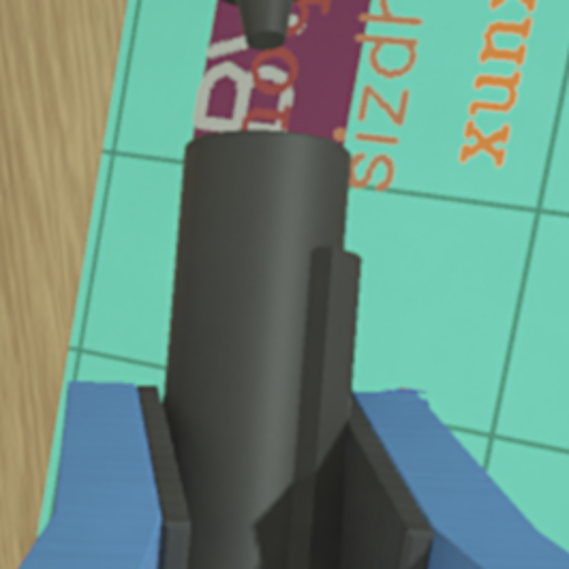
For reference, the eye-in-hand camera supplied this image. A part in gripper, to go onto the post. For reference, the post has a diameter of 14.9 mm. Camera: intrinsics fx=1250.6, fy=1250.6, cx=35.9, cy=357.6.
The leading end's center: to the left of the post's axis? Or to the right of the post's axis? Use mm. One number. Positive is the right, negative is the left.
-0.1
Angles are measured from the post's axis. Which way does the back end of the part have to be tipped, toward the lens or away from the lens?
Toward the lens
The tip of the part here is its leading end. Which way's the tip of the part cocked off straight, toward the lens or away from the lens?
Toward
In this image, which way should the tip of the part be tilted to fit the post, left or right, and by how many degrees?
Left, 5 degrees
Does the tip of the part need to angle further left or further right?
Further left
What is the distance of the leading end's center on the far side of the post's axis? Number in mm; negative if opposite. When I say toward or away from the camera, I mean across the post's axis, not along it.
0.0
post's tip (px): (265, 40)
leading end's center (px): (267, 150)
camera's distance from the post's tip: 14.8 cm
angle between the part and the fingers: 65 degrees
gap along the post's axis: 13.4 mm
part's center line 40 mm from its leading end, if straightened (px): (273, 512)
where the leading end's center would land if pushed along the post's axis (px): (265, 40)
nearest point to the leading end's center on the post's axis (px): (267, 150)
